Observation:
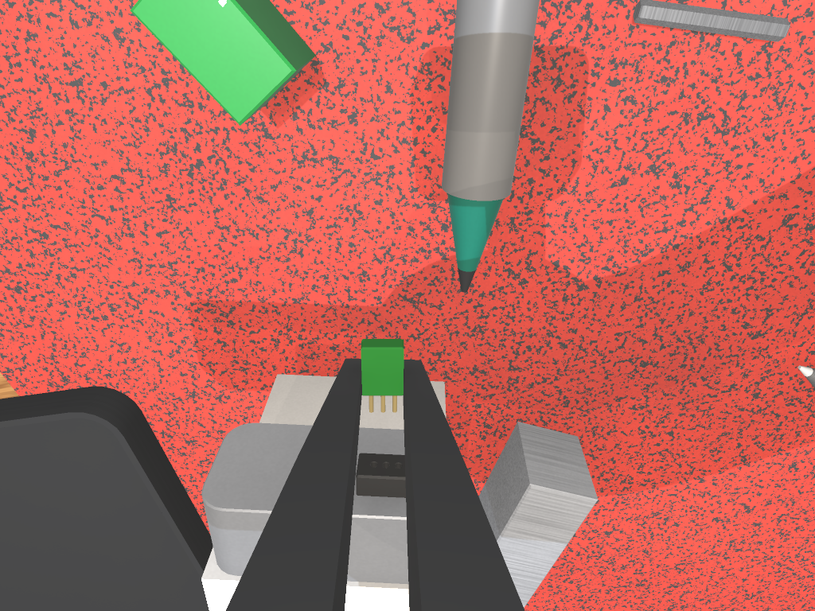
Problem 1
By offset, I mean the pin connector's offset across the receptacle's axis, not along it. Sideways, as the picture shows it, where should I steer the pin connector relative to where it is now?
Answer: Further right
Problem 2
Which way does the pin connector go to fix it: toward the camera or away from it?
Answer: Toward the camera, 10.8 mm.
